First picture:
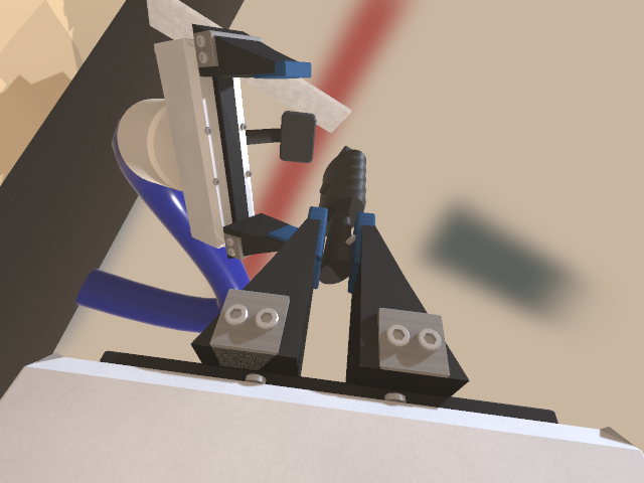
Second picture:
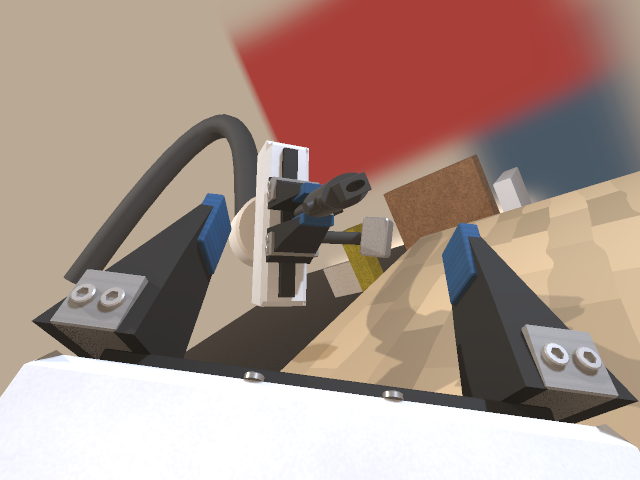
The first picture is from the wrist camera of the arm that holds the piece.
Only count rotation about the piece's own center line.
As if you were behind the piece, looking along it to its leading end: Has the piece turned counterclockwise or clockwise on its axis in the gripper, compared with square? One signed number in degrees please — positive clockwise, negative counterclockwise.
+27
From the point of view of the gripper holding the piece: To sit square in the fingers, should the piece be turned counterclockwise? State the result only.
Yes
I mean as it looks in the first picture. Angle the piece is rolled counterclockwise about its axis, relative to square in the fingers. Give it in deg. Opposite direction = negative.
-27
